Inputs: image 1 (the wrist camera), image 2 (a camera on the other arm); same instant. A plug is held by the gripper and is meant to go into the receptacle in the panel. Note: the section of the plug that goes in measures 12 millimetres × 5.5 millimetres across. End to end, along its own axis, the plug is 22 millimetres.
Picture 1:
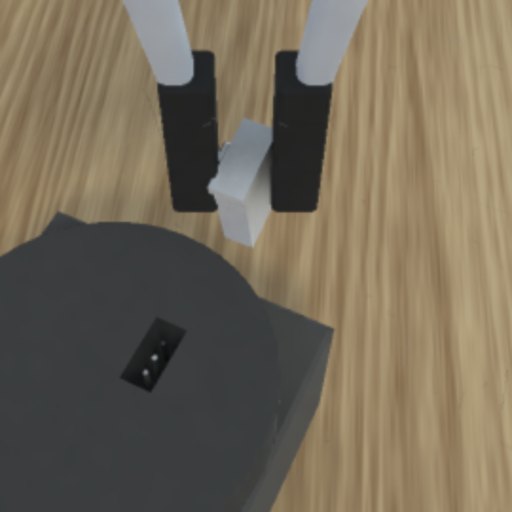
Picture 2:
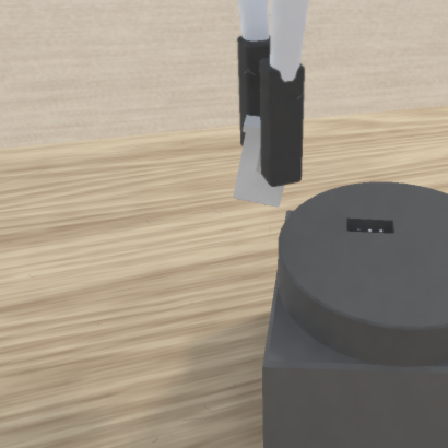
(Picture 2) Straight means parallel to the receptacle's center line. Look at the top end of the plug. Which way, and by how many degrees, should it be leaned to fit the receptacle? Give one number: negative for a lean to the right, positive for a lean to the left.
+11°
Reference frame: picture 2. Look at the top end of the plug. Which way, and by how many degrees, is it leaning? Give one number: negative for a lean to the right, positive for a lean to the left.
-11°
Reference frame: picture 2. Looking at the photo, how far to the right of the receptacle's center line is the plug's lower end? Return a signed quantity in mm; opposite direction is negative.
-30
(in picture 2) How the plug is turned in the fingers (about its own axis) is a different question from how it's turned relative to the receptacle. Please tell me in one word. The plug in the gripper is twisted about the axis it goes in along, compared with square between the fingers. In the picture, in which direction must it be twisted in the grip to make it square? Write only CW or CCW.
CCW
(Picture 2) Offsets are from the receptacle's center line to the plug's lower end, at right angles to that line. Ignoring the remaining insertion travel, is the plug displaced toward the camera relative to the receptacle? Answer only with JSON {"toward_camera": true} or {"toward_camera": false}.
{"toward_camera": false}
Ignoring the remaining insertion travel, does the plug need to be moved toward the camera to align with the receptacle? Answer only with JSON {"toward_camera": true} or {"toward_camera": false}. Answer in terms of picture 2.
{"toward_camera": true}
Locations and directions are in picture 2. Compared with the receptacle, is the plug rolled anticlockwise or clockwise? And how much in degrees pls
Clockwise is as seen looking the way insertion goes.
1 degree anticlockwise
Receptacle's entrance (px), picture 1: [153, 353]
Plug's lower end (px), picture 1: [252, 214]
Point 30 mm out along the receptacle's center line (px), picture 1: [133, 261]
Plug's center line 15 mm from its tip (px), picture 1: [246, 177]
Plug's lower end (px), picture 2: [257, 197]
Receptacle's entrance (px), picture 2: [370, 225]
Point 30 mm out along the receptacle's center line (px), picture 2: [380, 122]
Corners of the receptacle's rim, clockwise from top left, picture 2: [346, 218], [393, 220], [394, 233], [346, 231]
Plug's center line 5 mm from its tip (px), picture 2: [260, 181]
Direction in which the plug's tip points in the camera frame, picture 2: [-0.27, 0.83, 0.48]
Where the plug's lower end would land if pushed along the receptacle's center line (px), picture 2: [257, 211]
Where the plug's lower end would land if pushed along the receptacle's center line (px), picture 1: [252, 227]
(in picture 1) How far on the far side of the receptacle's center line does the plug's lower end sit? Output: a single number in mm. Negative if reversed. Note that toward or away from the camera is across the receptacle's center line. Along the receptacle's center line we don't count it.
24
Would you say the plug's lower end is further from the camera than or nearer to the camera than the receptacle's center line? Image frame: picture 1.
Further
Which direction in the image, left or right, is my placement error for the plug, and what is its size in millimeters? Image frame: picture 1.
Right, 19 mm
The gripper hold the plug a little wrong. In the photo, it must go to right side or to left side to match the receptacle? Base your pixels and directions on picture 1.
Left side
